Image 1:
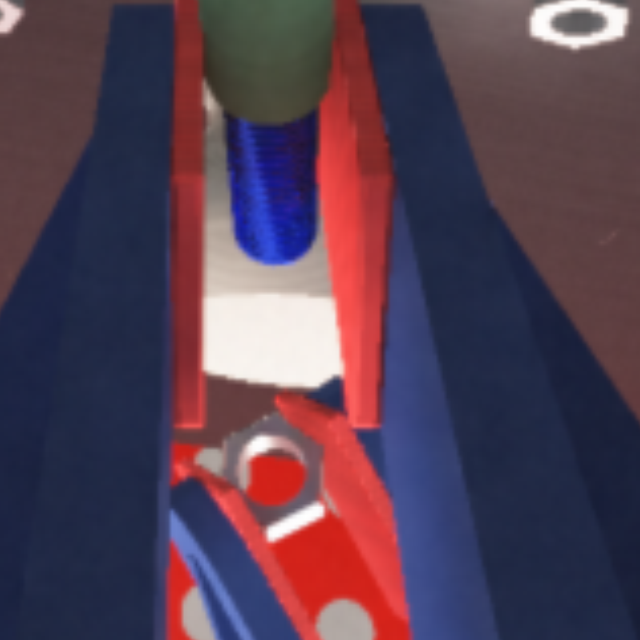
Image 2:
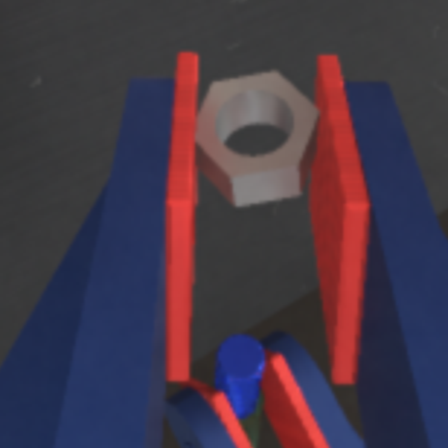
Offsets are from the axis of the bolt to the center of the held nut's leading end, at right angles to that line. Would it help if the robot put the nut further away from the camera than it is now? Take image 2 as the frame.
No
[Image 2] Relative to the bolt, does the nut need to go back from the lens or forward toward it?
Forward toward the lens, 3.4 mm.
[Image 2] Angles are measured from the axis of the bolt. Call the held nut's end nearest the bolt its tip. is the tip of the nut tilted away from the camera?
no
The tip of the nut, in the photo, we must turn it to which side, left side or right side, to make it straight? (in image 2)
left
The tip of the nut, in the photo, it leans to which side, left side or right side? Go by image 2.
right
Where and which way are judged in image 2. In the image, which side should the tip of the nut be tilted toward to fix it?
Left
